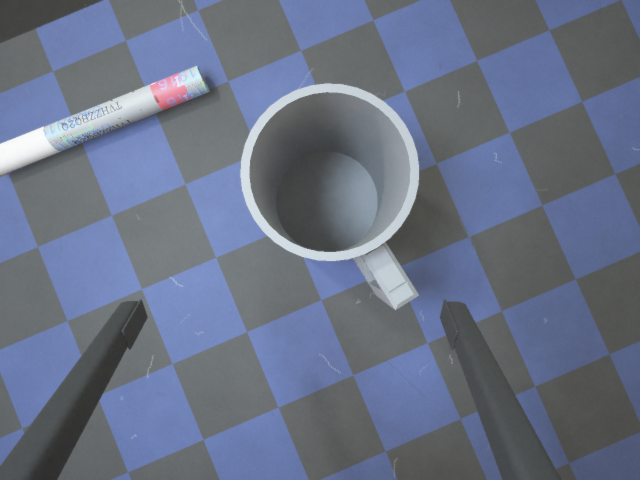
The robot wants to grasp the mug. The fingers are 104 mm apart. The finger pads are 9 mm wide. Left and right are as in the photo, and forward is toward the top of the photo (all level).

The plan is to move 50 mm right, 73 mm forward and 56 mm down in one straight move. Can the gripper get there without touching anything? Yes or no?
No

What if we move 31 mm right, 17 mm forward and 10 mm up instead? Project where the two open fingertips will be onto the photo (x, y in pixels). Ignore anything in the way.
[227, 260] and [546, 260]

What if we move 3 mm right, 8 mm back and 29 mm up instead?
[108, 352] and [488, 353]

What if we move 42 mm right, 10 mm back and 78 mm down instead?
[285, 305] and [474, 306]
